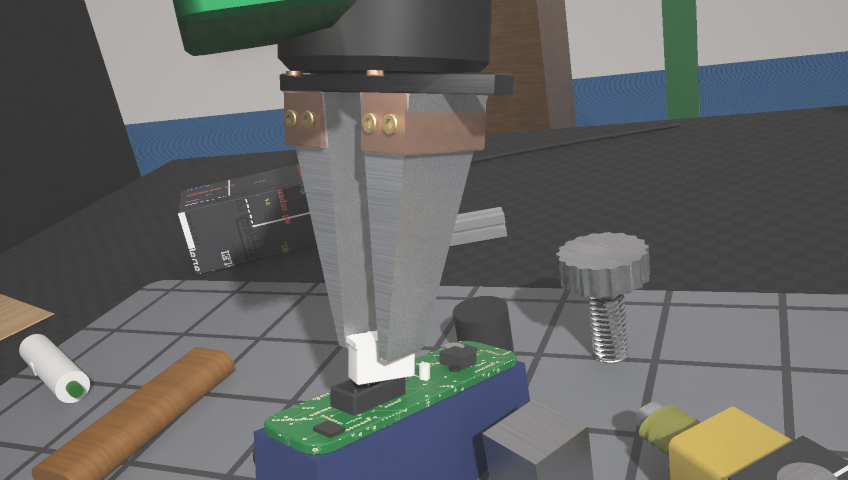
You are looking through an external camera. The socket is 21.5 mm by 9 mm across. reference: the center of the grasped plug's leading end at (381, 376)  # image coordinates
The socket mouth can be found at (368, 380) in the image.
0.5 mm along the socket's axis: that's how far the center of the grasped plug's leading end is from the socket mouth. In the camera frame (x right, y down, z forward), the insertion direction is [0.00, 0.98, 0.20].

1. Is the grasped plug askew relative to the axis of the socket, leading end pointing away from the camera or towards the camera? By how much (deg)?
1° towards
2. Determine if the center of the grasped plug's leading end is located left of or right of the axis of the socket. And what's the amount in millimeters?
4.4 mm right
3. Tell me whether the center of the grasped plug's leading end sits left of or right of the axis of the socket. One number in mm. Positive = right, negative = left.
4.4
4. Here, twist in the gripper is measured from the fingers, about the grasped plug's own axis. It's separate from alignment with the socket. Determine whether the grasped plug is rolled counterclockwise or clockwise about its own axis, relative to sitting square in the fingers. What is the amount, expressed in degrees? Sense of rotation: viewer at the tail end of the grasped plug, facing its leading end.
23° clockwise
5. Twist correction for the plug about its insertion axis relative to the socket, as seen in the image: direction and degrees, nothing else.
counterclockwise 21°
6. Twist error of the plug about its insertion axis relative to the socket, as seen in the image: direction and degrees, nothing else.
clockwise 21°
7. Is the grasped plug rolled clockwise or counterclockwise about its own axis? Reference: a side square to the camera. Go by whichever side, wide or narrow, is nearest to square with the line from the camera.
counterclockwise
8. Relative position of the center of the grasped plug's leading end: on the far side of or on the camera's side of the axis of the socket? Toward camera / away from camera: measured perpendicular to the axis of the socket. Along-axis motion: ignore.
far side
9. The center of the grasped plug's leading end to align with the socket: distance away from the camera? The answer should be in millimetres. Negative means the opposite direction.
-2.2
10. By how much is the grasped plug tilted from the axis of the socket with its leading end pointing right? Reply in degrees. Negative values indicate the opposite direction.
-1
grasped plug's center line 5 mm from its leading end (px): (381, 362)
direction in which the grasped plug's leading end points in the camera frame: [-0.02, 0.98, 0.18]
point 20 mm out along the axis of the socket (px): (367, 322)
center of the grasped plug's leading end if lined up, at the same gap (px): (368, 379)
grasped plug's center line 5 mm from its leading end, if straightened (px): (381, 362)
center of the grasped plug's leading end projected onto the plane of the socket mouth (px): (381, 377)
